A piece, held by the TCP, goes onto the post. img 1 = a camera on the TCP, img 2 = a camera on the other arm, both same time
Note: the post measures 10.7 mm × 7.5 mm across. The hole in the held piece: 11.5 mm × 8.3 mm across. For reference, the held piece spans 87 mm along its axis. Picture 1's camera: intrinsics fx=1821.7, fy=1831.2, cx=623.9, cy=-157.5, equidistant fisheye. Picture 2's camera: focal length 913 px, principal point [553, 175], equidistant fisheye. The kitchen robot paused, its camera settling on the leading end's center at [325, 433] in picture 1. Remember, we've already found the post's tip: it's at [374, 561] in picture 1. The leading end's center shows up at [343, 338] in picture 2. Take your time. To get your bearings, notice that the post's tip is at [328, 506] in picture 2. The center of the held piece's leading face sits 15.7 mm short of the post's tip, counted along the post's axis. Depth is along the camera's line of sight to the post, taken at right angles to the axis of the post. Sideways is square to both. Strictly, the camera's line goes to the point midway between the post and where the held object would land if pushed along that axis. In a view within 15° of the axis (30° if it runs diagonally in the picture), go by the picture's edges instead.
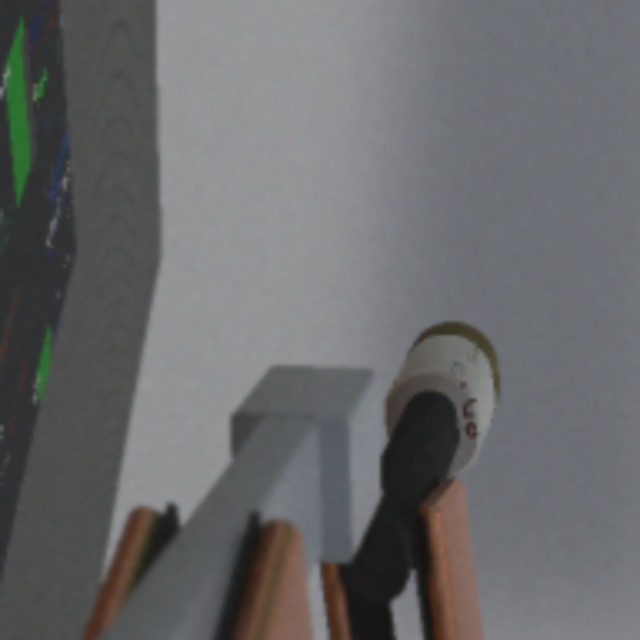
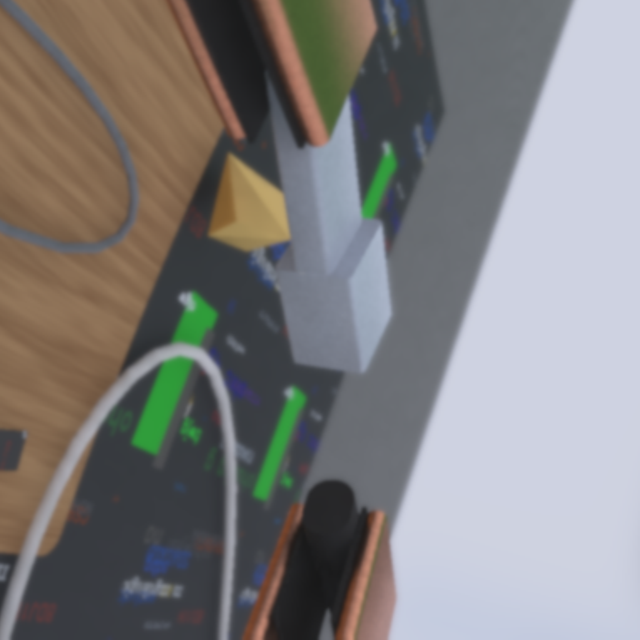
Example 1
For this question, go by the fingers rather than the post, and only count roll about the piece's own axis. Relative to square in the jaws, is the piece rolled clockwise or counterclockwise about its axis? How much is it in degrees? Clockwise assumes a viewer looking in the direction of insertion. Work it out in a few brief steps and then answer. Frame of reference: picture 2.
Across its leading end, its midline runs from [309, 333] to [379, 343]
Square in the fingers, that would run from [309, 332] to [379, 343]
So it's rolled about 1° counterclockwise
Answer: 1° counterclockwise
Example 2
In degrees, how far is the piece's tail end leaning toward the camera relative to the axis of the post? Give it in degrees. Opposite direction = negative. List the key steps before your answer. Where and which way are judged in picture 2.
Leading end at [343, 338]
30 mm back along its center line: [319, 168]
If it were straight, that would be at [319, 168]
The difference has a component of 0.0 px toward the camera
At about 3.65 px/mm, that's 0.0 / 3.65 = 0.0 mm
Its tail end leans asin(0.0 / 30) = 0° that way
Answer: 0
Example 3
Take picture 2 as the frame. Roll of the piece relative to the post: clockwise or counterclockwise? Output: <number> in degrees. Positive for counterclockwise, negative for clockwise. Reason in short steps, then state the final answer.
Across its leading end, its midline runs from [309, 333] to [379, 343]
Matched to the post, that would run from [308, 335] to [380, 340]
So it's rolled about 7° clockwise
Answer: -7
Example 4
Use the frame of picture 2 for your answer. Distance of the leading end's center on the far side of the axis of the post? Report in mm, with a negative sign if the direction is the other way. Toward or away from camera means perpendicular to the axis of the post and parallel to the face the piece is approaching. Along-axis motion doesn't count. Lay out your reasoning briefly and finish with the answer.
Picture 2: leading end at [343, 338], post at [328, 506]
Picture 1: leading end at [325, 433], post at [374, 561]
Let g be the gap along the axis, d the offset away from picture 2's camera, and s the offset to the right in picture 2
s ≈ 7.3 mm
In picture 2 it looks 24.5 mm out along the axis: 0.64 g + 0.77 d - 0.03 s = 24.5
In picture 1 it looks -10.2 mm out along the axis: 0.4 g - 0.59 d - 0.7 s = -10.2
Solving: g = 15.6 mm, d = 19.2 mm
Answer: 19.2
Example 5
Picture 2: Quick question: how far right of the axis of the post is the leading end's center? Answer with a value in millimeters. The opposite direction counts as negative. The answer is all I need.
7.3
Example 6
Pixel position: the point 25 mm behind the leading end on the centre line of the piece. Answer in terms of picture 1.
[275, 514]
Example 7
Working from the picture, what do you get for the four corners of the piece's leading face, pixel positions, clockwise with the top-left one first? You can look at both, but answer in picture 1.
[269, 363], [378, 367], [381, 502], [273, 496]
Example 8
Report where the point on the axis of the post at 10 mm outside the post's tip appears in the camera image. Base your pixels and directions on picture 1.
[359, 594]
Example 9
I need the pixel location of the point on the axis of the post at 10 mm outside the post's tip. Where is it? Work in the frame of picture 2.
[317, 461]
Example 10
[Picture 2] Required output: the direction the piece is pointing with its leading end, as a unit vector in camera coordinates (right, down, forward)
[-0.02, 0.86, 0.51]
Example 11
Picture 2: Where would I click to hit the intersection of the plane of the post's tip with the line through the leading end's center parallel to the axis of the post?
[355, 409]
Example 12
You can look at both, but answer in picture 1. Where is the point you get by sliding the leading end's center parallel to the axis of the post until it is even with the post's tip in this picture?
[350, 391]
